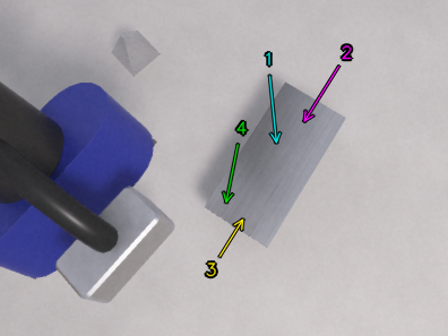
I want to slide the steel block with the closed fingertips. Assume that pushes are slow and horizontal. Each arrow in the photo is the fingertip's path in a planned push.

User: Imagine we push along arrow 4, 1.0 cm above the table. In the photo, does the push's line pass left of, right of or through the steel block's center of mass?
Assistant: Left of it

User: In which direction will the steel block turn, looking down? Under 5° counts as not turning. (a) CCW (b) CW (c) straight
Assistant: a
